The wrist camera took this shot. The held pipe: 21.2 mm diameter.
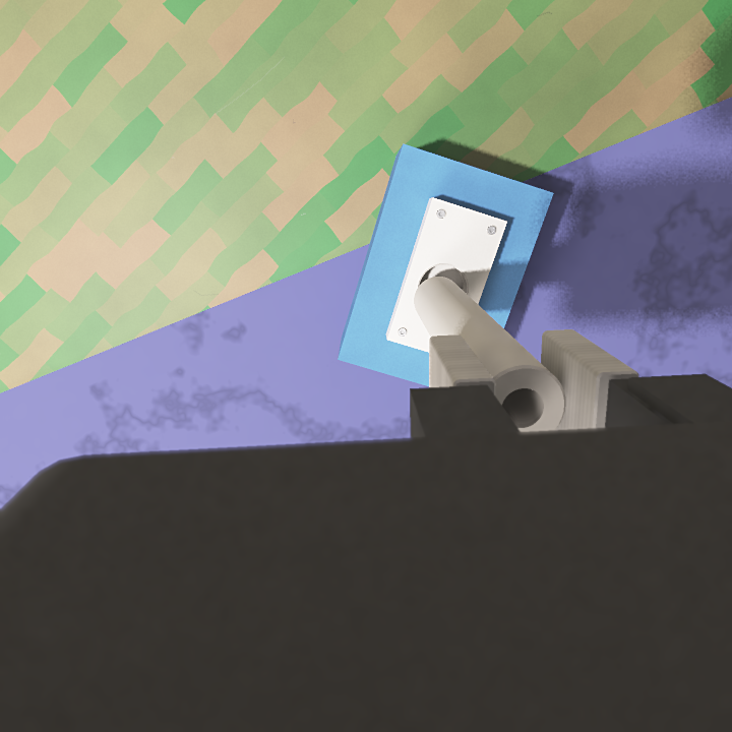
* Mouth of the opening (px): (443, 289)
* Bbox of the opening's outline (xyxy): [419, 264, 467, 312]
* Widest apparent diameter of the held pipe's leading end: 48 px
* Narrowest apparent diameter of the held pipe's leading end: 46 px
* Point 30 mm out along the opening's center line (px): (452, 297)
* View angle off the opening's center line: 10°
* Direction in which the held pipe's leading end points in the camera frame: [-0.04, -0.31, 0.95]
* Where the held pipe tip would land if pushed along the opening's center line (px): (436, 298)
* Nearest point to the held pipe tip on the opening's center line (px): (444, 290)
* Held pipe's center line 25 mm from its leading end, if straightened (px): (445, 308)
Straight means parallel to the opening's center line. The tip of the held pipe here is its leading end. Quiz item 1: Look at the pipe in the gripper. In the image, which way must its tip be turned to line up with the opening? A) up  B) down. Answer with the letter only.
B
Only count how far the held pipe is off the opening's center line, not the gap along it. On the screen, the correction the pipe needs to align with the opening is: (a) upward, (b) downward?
(a) upward
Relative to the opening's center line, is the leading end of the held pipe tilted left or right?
Left
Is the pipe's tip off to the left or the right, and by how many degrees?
The left, 2°
